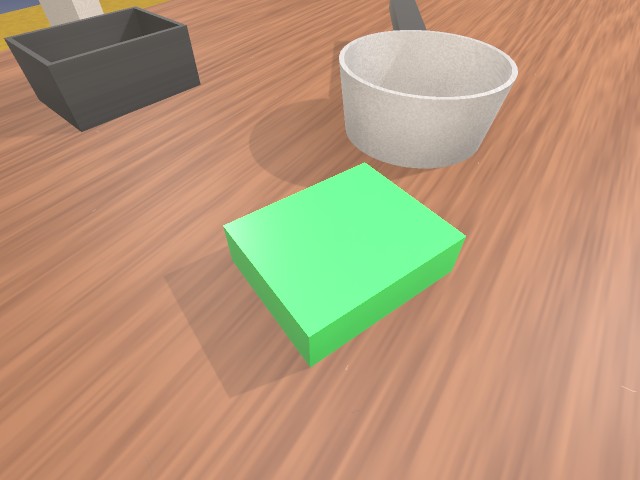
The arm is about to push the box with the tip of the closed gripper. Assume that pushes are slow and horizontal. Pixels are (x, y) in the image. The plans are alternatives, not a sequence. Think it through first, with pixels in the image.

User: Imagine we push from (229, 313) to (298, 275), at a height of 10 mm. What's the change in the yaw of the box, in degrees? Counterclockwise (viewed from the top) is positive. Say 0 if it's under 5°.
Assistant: Center of mass: (341, 249)
Looking along the push, its line passes 1 mm left of the center of mass.
That leaves almost no lever to turn it.
Answer: 0

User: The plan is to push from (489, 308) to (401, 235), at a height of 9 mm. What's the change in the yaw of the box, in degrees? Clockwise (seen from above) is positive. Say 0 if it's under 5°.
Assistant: Center of mass: (341, 249)
Looking along the push, its line passes 34 mm right of the center of mass.
Pushing on the right turns it counterclockwise.
Answer: -28

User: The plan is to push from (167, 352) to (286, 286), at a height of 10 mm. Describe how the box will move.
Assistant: Center of mass: (341, 249)
Looking along the push, its line passes 1 mm right of the center of mass.
That leaves almost no lever to turn it.
Answer: It slides along with almost no turn.

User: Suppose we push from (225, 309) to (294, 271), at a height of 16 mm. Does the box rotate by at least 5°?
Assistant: Center of mass: (341, 249)
The line of the push goes through the center of mass.
That leaves almost no lever to turn it.
Answer: No

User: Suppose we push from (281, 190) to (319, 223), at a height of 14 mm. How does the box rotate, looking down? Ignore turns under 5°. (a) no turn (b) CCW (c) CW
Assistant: Center of mass: (341, 249)
Looking along the push, its line passes 2 mm left of the center of mass.
That leaves almost no lever to turn it.
Answer: a
